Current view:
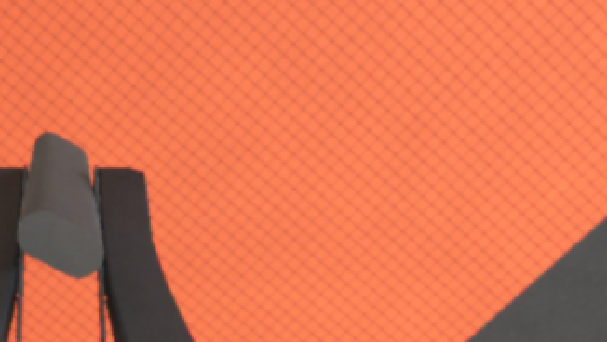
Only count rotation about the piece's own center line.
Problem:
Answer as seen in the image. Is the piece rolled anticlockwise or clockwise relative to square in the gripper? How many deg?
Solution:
29.1° clockwise
